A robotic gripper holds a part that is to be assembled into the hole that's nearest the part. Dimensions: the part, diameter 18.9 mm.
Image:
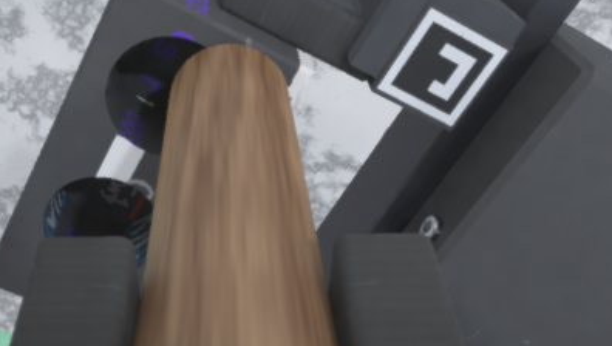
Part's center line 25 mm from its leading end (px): (231, 177)
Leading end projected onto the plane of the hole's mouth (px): (229, 97)
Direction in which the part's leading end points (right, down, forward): [0.00, -0.51, 0.86]
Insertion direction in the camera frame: [0.00, -0.51, 0.86]
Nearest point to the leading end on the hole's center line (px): (169, 102)
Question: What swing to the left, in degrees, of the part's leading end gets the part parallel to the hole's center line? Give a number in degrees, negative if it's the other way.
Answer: 0
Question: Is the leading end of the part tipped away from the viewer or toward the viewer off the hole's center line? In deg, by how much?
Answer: 0 degrees
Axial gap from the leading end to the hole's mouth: 1.4 mm
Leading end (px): (229, 101)
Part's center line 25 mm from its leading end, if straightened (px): (231, 177)
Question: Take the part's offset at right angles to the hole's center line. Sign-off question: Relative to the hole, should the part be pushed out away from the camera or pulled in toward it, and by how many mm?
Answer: Out away from the camera, 0.9 mm
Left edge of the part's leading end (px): (170, 97)
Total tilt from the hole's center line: 0 degrees
